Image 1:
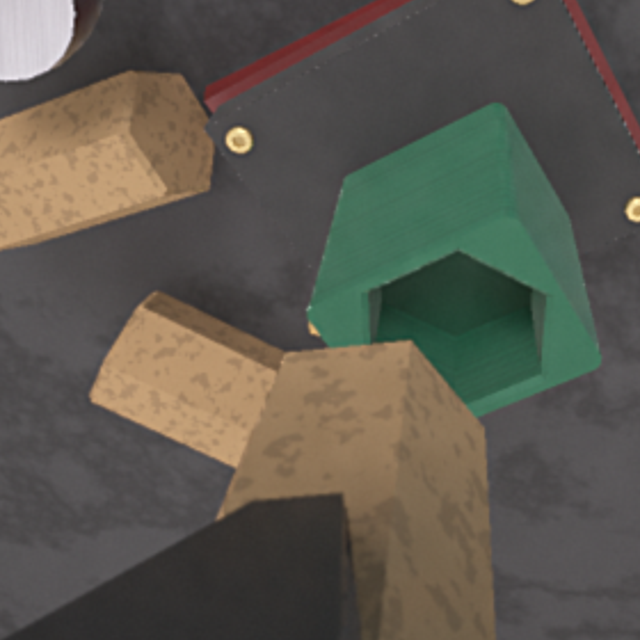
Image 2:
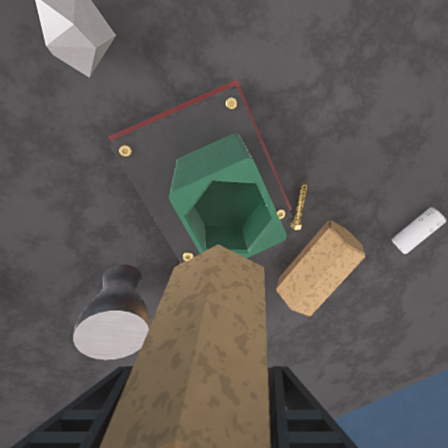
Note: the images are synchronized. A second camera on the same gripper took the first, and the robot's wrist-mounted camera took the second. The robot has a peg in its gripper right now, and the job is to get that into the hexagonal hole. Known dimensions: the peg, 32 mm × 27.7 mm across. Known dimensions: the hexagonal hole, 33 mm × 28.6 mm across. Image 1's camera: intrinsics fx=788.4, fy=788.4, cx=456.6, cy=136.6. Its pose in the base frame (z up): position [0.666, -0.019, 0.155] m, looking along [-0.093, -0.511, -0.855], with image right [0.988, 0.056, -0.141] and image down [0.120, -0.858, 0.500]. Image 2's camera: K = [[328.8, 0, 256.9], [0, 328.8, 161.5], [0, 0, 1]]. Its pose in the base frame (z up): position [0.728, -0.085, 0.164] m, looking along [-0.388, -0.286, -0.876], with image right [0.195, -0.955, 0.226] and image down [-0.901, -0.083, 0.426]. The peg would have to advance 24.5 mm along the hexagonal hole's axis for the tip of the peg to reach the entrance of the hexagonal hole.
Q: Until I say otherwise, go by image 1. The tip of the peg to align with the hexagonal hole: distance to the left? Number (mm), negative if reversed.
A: -12.4

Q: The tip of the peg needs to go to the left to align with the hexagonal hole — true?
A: No

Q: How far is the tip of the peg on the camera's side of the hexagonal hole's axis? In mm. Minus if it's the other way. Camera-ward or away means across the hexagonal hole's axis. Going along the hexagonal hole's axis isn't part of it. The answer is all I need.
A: 3.6

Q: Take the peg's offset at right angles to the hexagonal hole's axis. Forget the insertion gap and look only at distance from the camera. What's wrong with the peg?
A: Too close to the camera.

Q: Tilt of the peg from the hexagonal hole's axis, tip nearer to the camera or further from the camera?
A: Further

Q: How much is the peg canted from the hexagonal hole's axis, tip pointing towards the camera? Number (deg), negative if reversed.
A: -10

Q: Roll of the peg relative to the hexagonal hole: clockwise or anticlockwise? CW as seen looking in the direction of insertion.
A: Clockwise

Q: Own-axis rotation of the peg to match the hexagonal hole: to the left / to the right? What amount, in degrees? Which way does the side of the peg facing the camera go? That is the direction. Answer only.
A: Left, 23°

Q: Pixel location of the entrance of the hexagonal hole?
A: (456, 338)

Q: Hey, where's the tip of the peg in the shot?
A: (364, 434)

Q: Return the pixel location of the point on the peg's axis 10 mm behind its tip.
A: (355, 486)

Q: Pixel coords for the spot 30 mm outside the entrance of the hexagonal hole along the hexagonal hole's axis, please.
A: (455, 493)

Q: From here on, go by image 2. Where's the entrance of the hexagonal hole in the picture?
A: (230, 218)

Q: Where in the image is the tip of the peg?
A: (220, 287)

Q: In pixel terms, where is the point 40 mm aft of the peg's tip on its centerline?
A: (199, 414)

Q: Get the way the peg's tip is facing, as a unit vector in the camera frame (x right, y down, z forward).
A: [0.00, -0.28, 0.96]

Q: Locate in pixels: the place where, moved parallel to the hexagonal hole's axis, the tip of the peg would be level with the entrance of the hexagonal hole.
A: (216, 245)

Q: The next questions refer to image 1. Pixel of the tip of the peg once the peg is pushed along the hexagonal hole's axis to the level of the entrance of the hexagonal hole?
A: (381, 315)
